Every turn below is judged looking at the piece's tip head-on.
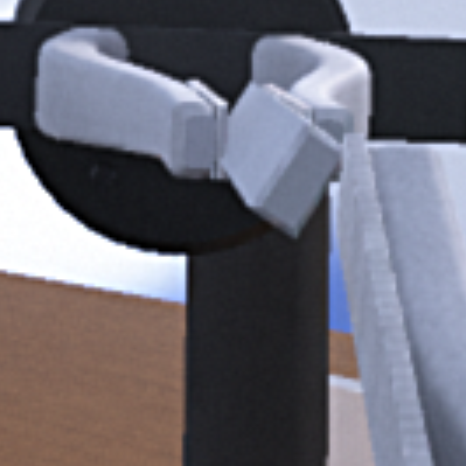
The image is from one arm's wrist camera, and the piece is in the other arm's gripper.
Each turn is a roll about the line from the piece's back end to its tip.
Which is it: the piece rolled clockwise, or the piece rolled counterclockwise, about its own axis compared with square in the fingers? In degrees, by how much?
Clockwise, 32°
